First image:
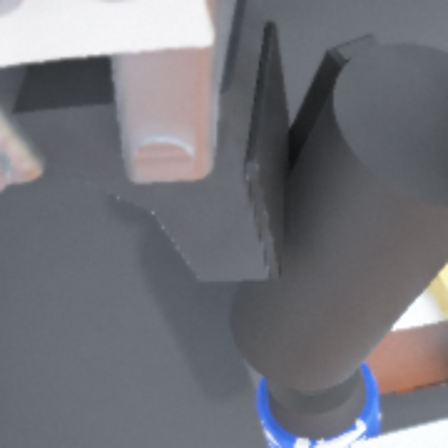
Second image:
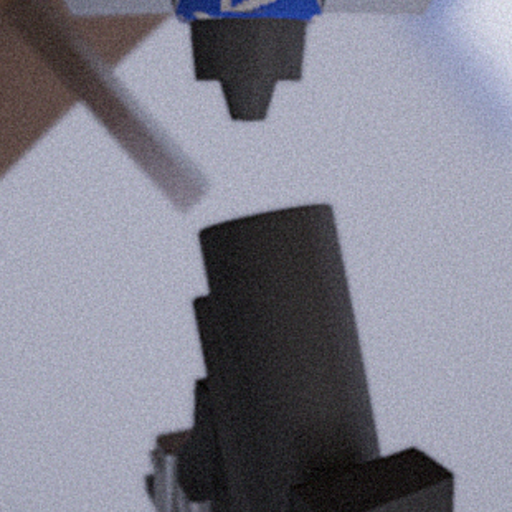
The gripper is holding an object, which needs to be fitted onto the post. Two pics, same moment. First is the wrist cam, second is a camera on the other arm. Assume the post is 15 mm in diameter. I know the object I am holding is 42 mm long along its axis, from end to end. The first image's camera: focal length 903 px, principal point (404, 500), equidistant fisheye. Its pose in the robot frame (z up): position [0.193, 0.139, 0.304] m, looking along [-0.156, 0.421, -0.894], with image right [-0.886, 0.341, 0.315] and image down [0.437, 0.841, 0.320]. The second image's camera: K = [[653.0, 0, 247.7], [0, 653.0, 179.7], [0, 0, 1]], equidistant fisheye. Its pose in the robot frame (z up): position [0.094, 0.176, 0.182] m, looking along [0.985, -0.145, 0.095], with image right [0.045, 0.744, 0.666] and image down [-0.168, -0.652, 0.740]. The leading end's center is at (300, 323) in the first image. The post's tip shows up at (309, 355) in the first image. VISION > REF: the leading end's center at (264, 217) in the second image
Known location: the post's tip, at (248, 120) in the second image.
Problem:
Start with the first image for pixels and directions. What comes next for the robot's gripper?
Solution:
Tilt the object's tail end 20° left and 7° to the far side, pivoting on its leading end. Shift the object 2.3 mm to the far side. Then guide it straight on.
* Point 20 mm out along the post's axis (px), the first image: (295, 276)
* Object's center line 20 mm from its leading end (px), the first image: (352, 243)
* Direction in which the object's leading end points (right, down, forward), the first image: [-0.37, 0.26, 0.89]
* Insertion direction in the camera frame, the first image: [-0.01, 0.32, 0.95]
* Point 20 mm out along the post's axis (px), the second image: (248, 272)
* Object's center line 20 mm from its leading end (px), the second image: (294, 367)
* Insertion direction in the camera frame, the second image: [0.00, -0.99, -0.17]
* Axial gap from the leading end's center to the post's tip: 12.8 mm
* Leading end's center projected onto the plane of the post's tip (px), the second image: (264, 119)
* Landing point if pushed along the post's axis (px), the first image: (309, 370)
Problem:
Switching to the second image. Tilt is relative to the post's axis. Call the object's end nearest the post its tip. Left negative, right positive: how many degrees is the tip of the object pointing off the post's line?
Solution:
-11°
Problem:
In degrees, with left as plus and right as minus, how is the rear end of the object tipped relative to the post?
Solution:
-11°
